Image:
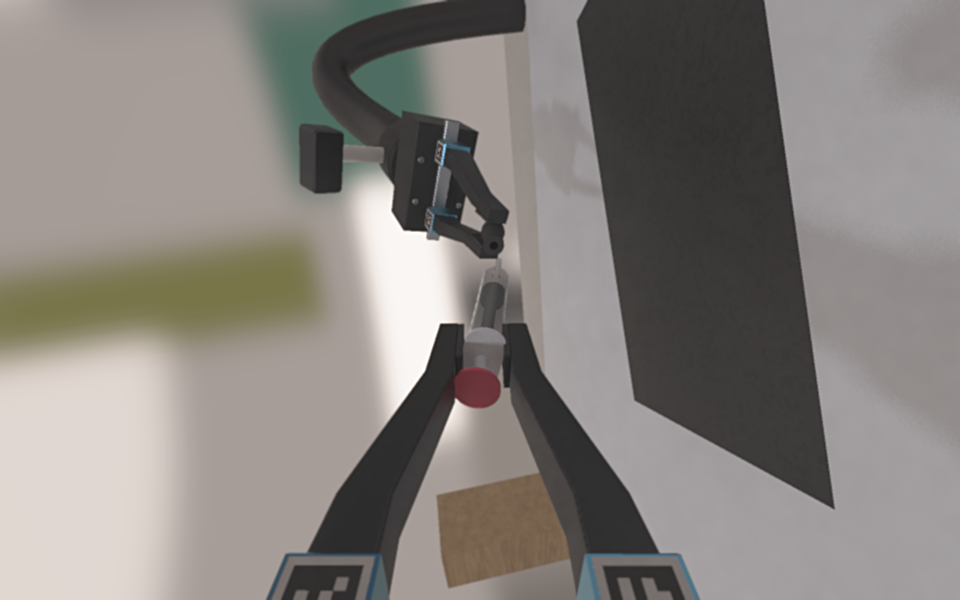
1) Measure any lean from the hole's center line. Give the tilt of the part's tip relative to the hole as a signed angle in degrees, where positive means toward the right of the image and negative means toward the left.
+6°
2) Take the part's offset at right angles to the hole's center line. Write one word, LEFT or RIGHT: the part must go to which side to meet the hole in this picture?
LEFT
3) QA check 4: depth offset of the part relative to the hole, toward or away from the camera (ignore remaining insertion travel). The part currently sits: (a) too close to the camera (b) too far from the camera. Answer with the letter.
b
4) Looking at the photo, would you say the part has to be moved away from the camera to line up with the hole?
No
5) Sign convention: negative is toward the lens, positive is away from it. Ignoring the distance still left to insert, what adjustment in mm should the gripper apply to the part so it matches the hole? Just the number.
-1.9
